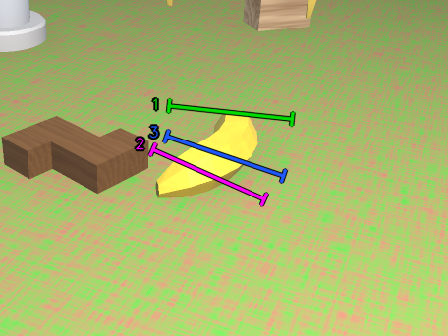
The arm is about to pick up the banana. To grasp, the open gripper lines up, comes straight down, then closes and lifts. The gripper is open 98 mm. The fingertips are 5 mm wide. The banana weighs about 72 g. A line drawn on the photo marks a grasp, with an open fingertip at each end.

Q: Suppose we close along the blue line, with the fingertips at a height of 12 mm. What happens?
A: It's held firmly, and lifts cleanly.
